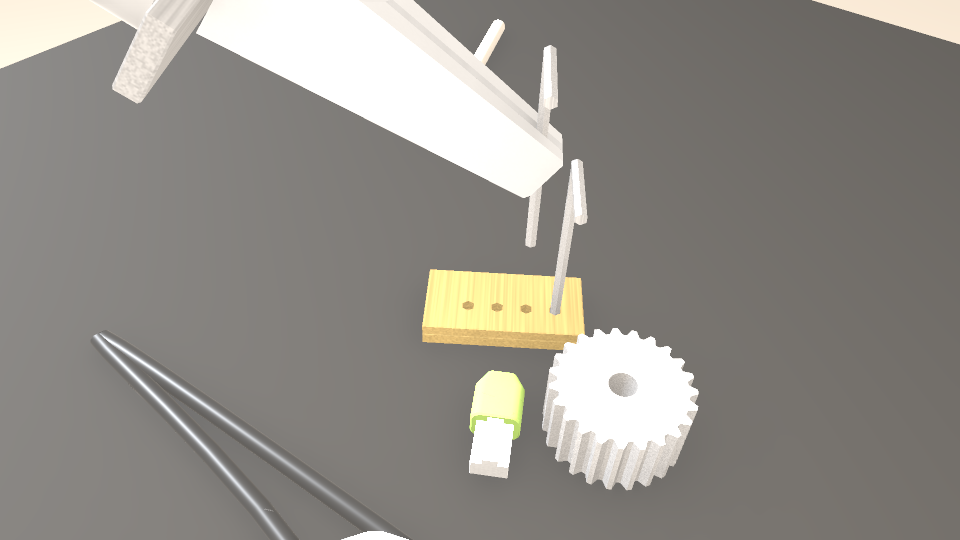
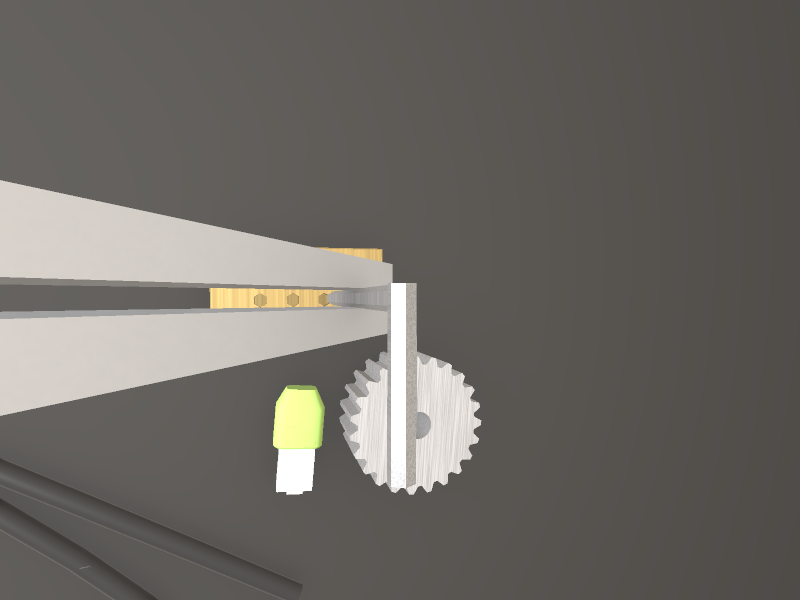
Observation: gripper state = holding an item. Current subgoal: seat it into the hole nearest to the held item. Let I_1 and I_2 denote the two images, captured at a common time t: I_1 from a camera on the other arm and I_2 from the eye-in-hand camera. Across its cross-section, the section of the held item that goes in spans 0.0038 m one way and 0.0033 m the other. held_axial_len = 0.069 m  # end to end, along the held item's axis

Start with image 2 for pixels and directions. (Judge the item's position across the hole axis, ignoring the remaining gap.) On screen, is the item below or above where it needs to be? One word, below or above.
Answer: above
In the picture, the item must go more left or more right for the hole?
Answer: More right
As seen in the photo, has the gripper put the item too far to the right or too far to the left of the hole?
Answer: It has put it too far to the left.
